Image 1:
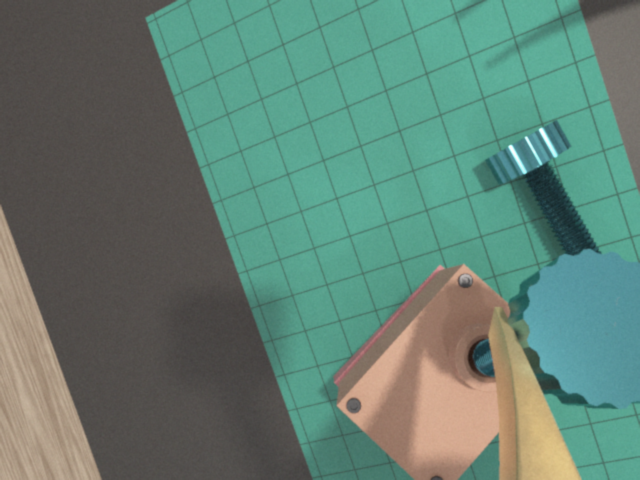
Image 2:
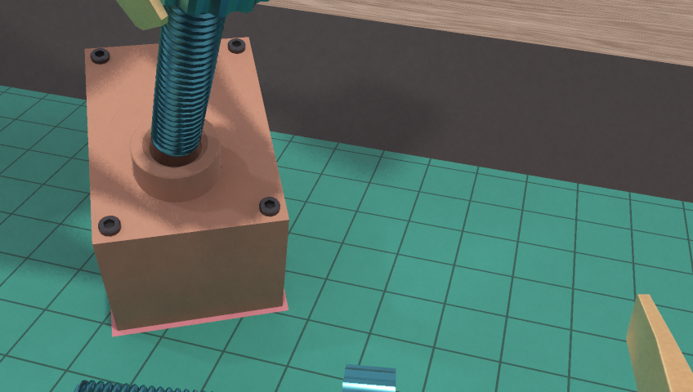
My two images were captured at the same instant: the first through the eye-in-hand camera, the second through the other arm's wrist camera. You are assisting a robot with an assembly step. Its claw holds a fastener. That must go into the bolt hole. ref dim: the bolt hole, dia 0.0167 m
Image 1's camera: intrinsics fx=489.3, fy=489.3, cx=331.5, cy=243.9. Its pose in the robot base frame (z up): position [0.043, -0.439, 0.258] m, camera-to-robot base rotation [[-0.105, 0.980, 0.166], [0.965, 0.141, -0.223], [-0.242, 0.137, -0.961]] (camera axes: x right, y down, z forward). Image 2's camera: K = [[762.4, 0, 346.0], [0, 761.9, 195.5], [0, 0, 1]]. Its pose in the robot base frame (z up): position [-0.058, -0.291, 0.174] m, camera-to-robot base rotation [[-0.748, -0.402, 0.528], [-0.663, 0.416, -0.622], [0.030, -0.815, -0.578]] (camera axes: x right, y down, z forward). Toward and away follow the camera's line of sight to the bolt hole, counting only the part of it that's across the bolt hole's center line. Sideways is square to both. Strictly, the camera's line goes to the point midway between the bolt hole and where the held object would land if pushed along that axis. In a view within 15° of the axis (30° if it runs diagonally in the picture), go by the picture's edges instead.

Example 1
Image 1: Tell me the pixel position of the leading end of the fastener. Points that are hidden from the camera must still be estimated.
x=491, y=358
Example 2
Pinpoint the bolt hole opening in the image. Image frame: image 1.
x=488, y=358
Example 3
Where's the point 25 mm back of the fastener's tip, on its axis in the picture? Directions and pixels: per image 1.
x=510, y=352
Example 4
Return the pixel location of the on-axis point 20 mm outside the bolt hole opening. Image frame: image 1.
x=502, y=365
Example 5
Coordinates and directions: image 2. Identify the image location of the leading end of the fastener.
x=175, y=136
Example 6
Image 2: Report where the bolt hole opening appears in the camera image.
x=175, y=143
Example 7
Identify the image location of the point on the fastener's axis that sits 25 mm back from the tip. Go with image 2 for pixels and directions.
x=182, y=90
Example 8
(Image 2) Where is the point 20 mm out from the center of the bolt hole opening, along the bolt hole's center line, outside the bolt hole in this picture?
x=170, y=99
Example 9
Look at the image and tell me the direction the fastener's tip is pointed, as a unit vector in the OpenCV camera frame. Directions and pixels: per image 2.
[-0.27, 0.47, 0.84]
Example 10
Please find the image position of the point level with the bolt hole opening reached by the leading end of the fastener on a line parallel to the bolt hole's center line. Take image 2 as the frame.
x=176, y=144
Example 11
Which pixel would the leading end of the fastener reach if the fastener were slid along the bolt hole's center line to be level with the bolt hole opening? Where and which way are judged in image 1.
x=488, y=356
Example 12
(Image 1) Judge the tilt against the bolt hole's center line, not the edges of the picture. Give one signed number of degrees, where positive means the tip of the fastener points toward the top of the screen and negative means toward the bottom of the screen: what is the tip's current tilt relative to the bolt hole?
-11
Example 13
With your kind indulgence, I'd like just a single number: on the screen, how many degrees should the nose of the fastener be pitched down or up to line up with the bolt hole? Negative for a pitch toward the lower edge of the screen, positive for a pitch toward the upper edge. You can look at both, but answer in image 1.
+11°
